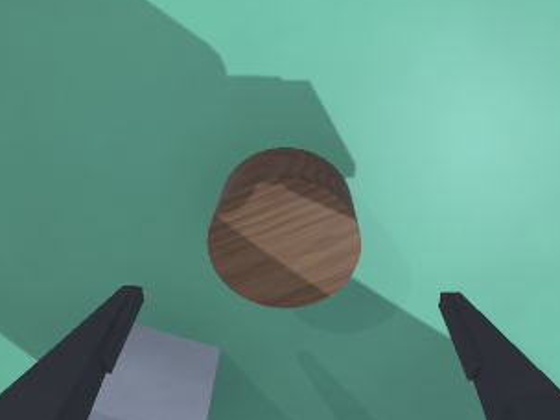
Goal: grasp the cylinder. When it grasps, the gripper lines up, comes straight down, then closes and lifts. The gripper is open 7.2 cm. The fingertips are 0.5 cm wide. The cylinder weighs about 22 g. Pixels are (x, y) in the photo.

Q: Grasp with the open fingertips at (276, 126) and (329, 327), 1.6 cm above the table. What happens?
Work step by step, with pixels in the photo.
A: Way in: clear.
The fingers overlap it by 0.8 cm from their tips.
Width at the pads: 4.2 cm
Once gripped, the pads press on it about 10° from head-on.
Weight: about 22 g
Center of mass: (285, 227), 0.6 cm horizontally from the middle of where it's gripped
The pads can hold that.
Answer: It's held firmly, and lifts cleanly.
